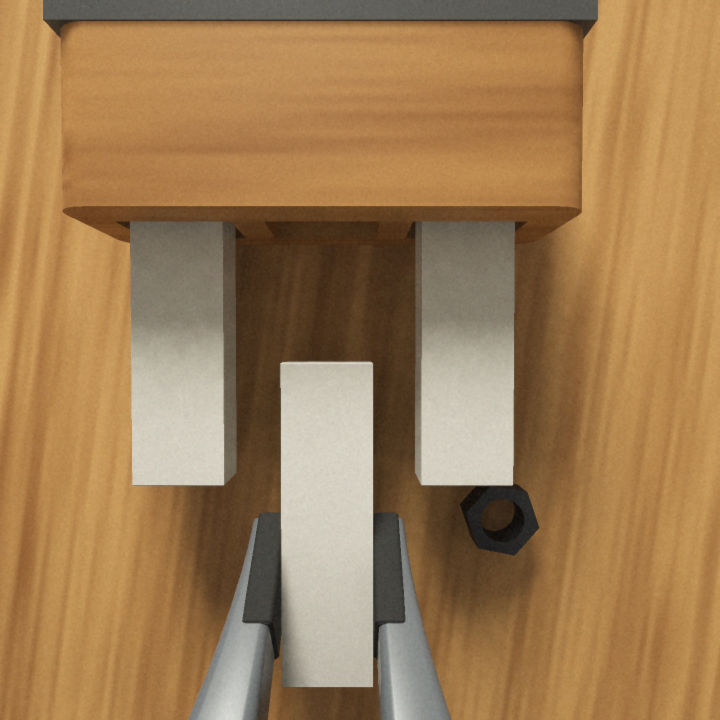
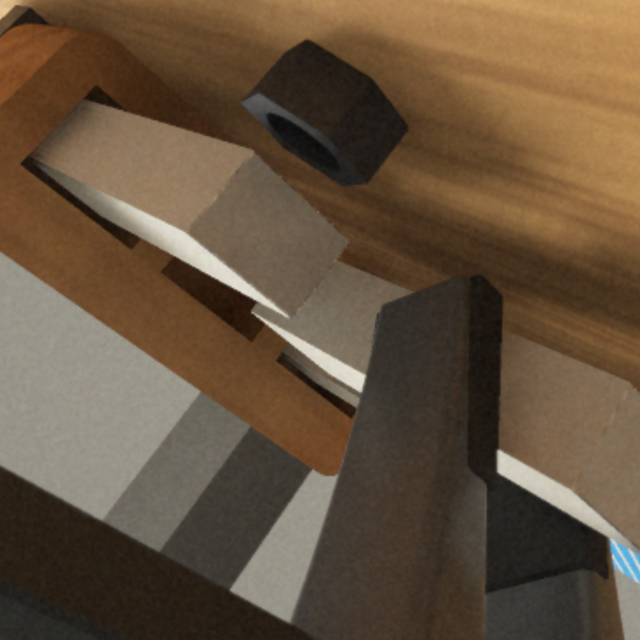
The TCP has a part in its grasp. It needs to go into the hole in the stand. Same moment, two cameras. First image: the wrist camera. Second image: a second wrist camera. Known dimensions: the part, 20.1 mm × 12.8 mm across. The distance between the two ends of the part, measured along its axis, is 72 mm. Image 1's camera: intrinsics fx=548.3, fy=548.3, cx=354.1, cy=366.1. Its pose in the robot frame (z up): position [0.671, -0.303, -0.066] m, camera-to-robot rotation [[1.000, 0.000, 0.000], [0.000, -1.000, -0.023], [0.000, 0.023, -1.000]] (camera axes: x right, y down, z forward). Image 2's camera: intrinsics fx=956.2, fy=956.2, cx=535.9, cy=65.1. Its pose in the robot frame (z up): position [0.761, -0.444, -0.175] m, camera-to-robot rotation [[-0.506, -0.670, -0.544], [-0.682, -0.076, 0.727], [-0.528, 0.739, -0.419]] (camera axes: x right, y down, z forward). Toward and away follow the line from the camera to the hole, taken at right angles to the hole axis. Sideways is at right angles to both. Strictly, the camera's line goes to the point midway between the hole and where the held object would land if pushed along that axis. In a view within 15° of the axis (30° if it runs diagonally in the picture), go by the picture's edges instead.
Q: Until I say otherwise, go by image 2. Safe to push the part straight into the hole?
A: Yes. It's lined up and straight, so slide it straight in.
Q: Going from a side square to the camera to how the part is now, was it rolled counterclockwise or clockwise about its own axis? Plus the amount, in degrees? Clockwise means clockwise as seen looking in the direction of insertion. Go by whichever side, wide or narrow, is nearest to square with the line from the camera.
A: Clockwise, 10°
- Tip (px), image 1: (328, 362)
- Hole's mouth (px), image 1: (324, 230)
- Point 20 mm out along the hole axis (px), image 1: (324, 318)
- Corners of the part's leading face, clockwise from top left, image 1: (280, 362), (287, 361), (371, 361), (373, 362)
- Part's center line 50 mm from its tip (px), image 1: (328, 577)
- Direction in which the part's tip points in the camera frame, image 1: [0.00, -1.00, -0.03]
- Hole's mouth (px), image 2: (238, 270)
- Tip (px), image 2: (314, 310)
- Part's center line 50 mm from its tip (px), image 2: (514, 410)
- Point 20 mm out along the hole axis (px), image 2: (290, 296)
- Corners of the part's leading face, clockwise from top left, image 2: (300, 245), (373, 310), (328, 373), (249, 310)
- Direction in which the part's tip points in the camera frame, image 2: [-0.68, -0.07, 0.73]
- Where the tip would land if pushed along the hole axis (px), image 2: (233, 269)
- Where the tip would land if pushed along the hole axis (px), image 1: (328, 230)
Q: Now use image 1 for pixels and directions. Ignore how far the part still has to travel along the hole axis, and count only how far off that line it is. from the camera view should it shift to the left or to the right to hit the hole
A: to the left
